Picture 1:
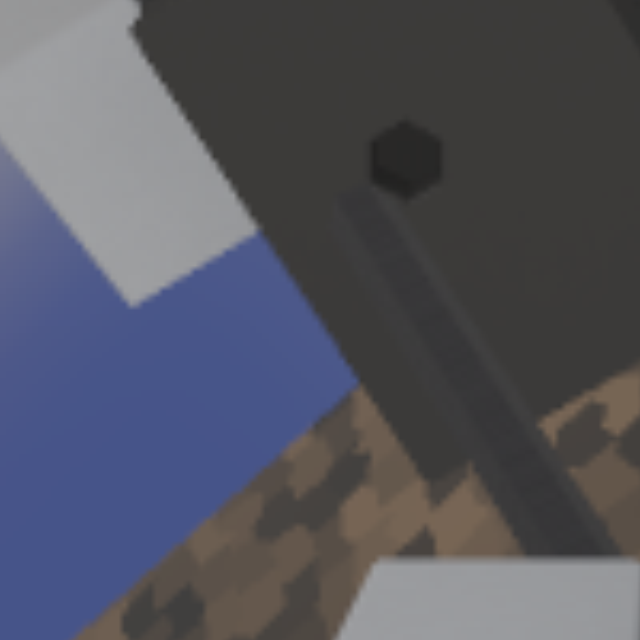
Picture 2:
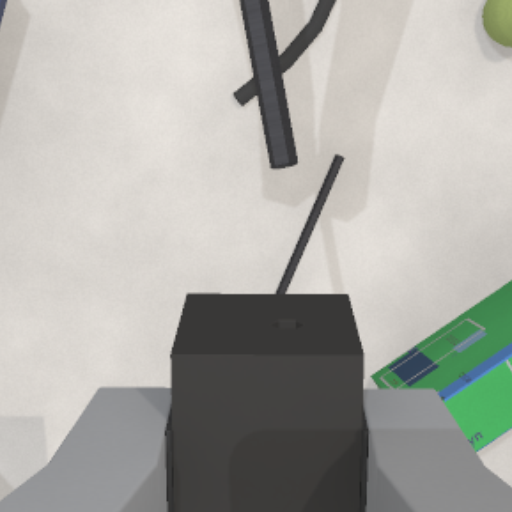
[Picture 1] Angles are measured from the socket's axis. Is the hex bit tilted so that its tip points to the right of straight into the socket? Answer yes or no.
no
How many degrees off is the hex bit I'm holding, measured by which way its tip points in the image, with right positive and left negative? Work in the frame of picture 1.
-17°
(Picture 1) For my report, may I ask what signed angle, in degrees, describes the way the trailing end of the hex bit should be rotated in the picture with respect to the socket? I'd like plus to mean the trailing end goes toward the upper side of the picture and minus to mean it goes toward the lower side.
+6°
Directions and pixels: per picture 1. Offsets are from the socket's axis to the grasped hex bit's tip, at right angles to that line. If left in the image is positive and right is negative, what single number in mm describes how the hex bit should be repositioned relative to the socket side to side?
-0.6 mm
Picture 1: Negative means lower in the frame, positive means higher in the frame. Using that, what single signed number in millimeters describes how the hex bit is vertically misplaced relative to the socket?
+2.1 mm
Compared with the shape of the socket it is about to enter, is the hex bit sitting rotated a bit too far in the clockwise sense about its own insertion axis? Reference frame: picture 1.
Yes
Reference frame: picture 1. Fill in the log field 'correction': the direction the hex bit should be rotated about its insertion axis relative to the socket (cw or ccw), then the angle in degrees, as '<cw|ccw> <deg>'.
ccw 10
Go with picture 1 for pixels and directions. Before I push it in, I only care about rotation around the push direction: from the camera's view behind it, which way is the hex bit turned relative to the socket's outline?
Clockwise
